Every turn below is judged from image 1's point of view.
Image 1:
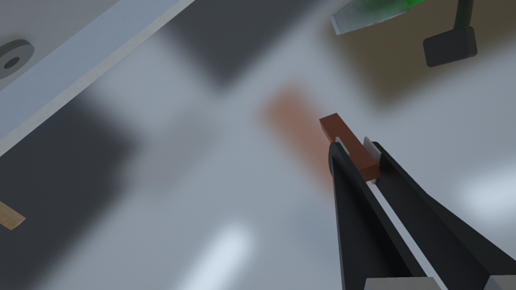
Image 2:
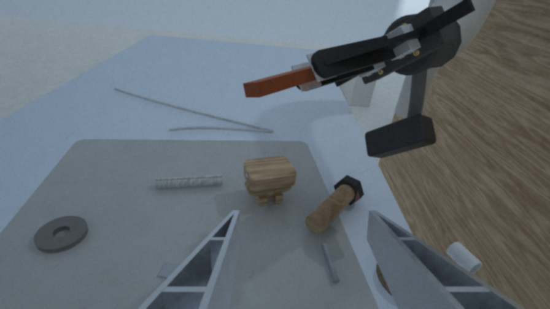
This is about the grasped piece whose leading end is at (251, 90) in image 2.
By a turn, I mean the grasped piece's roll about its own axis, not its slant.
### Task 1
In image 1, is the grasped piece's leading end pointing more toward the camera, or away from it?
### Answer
away

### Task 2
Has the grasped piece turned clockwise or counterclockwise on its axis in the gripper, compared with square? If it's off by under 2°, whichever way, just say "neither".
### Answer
counterclockwise
